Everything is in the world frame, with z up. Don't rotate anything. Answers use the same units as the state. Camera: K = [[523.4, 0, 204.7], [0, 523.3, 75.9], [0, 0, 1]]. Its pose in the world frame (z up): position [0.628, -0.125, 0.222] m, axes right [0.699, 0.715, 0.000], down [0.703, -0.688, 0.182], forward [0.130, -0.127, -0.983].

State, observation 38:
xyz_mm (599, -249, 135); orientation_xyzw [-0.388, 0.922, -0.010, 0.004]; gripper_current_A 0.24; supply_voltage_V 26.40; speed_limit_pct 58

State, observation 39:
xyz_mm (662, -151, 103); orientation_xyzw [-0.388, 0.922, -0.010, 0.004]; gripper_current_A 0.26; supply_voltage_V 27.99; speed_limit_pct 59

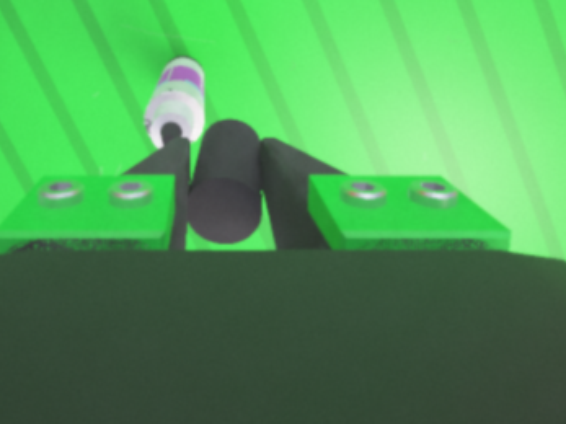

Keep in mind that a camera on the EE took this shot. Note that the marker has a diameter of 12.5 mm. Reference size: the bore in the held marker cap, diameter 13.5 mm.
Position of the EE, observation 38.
(599, -249, 135)
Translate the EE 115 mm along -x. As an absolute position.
(547, -151, 103)
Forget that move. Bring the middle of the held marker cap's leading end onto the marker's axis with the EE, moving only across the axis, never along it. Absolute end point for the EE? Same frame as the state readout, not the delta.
(651, -162, 103)
